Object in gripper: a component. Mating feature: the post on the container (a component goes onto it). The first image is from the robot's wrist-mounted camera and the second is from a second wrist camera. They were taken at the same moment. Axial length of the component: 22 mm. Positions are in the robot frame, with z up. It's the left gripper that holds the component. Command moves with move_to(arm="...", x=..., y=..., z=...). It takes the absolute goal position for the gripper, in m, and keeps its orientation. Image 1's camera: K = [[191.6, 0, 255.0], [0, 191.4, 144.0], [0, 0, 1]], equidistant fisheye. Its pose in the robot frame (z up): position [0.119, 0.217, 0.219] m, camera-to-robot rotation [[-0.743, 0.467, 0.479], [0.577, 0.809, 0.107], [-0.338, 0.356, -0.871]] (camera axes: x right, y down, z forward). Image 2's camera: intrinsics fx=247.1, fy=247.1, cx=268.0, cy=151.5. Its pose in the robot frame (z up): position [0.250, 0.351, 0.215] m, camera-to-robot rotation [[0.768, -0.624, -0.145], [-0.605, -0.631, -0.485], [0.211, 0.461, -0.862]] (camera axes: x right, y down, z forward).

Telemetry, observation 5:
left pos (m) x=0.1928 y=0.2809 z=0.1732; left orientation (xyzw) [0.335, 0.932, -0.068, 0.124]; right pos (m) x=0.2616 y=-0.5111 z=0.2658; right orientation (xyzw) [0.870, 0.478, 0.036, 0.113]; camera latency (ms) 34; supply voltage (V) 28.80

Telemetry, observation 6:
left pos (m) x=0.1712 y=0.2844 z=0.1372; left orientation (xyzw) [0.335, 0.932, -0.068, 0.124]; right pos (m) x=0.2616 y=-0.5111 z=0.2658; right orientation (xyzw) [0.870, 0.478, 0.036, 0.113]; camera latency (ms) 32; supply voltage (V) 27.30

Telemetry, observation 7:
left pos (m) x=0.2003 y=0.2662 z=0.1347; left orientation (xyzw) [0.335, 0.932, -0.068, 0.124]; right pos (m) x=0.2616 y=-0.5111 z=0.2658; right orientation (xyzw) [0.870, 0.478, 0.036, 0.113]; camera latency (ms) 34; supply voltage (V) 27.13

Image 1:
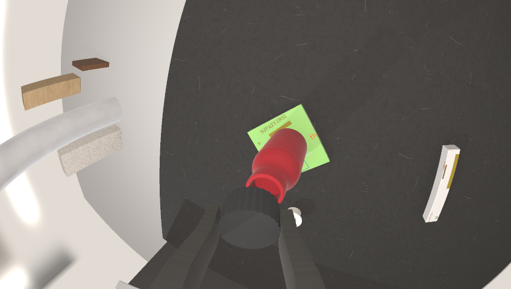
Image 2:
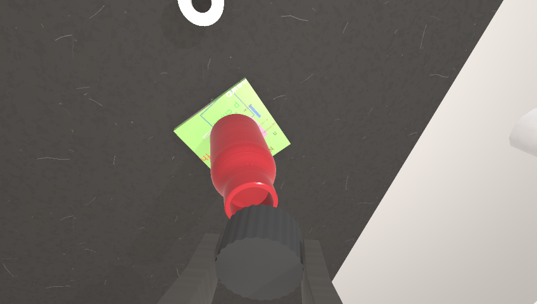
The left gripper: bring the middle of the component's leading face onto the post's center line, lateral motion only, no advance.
move_to(arm="left", x=0.1992, y=0.2684, z=0.1347)
